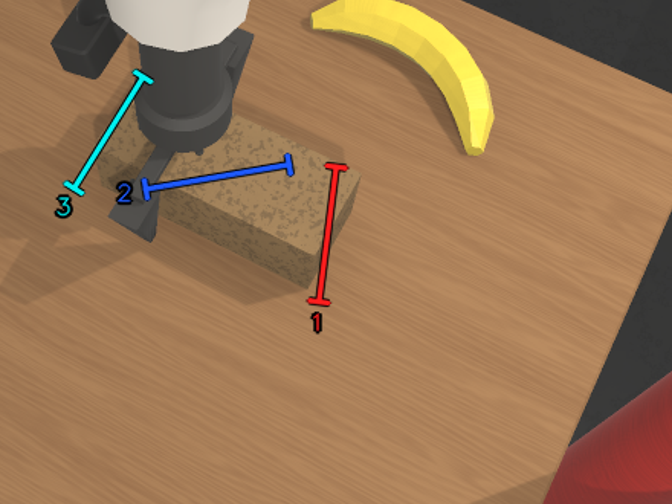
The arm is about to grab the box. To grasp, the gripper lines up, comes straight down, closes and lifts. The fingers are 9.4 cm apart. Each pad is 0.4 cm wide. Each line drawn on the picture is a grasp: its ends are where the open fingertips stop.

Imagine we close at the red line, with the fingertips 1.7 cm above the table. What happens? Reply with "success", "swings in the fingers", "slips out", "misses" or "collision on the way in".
slips out
